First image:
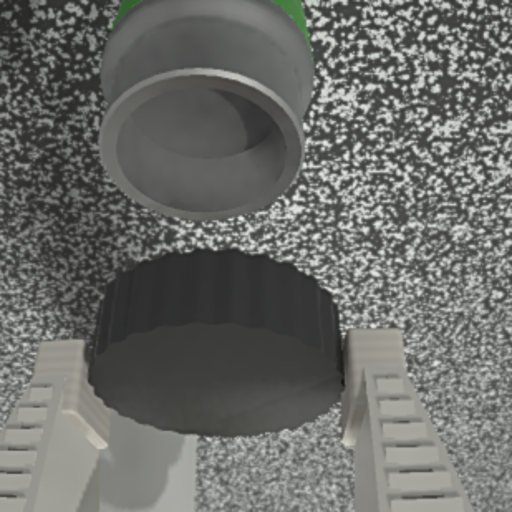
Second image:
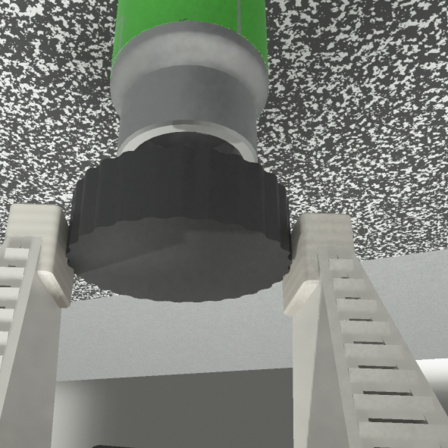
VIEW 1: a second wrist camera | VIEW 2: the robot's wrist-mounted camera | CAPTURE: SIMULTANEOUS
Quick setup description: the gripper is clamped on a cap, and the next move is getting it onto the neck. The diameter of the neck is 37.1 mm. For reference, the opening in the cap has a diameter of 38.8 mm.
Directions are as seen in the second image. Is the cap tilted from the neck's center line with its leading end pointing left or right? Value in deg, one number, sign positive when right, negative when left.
0
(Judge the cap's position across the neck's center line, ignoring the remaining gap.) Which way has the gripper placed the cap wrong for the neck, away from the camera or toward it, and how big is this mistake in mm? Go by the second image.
Toward the camera, 20 mm.
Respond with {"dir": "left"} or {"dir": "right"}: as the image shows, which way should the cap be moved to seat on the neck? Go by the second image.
{"dir": "right"}
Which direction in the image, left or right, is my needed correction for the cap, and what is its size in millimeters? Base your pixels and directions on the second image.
Right, 1 mm
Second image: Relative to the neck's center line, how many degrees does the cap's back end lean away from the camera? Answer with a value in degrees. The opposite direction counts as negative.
1
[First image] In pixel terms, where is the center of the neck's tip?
(201, 156)
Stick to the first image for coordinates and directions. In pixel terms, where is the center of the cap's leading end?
(218, 325)
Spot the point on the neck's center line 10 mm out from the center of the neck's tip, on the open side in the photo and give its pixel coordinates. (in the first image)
(198, 194)
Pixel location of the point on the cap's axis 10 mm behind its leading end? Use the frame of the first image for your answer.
(216, 374)
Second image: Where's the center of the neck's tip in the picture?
(186, 168)
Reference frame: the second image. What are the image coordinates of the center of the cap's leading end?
(180, 208)
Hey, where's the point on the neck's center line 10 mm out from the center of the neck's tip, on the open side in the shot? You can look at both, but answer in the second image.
(185, 201)
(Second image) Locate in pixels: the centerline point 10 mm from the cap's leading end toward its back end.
(178, 252)
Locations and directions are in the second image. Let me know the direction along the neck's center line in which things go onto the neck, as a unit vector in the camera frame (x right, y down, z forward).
[0.03, -0.93, 0.38]
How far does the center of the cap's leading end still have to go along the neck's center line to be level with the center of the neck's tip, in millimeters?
24 mm
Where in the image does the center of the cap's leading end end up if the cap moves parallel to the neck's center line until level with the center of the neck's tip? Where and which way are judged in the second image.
(183, 117)
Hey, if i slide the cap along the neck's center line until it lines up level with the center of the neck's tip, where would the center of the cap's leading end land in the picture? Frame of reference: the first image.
(222, 228)
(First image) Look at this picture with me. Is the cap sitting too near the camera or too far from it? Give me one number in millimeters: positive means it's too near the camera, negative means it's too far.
-20 mm
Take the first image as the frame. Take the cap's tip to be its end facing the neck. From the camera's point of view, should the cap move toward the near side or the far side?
Toward the near side.
